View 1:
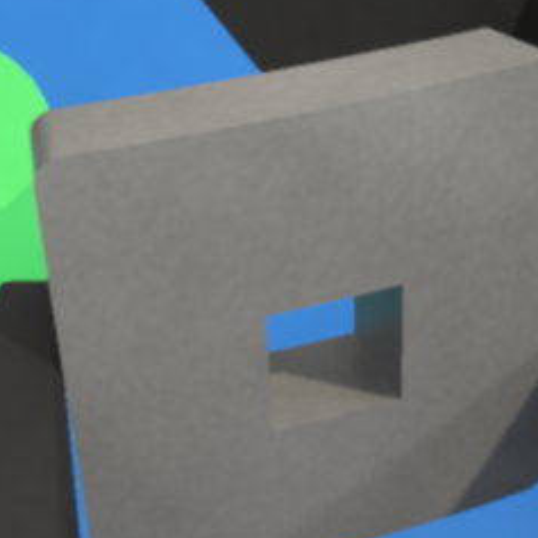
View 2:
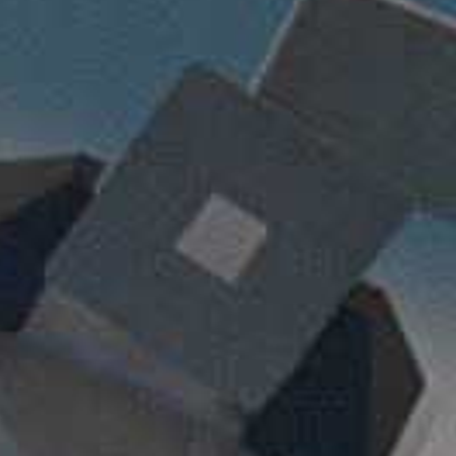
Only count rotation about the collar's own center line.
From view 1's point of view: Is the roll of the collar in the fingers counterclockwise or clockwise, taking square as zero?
Counterclockwise
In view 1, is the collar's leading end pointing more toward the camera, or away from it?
Away
